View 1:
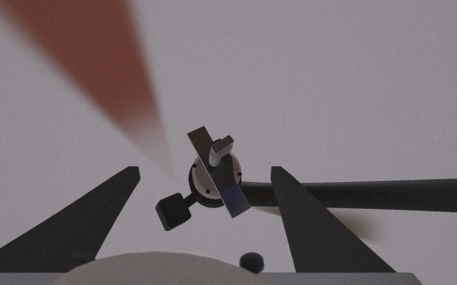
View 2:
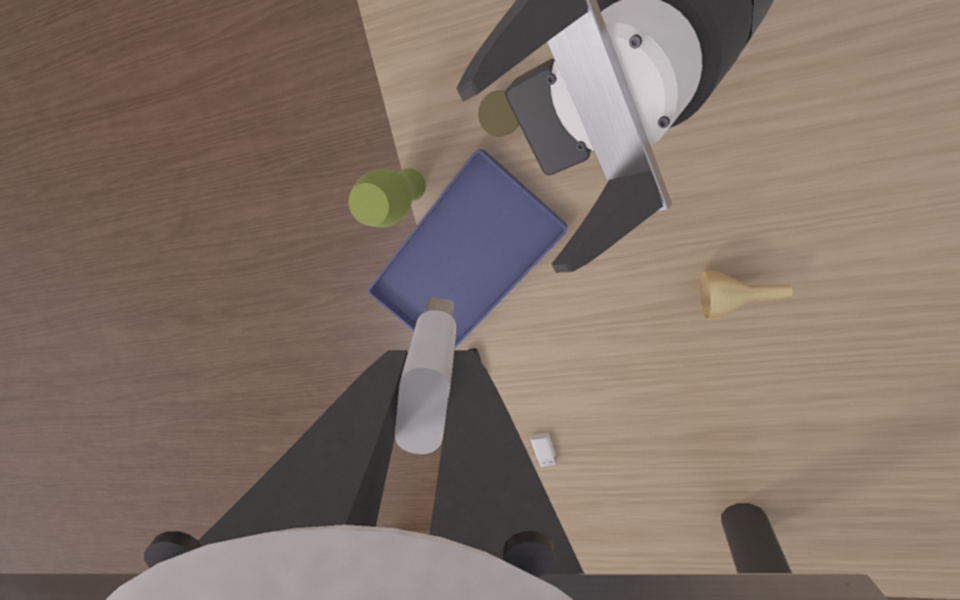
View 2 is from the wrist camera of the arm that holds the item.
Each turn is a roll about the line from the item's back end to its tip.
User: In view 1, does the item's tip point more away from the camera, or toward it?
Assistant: Toward
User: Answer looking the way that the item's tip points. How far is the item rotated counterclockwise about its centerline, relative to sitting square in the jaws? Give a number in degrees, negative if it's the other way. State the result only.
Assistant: -9
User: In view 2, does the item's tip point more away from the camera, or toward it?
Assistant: Away
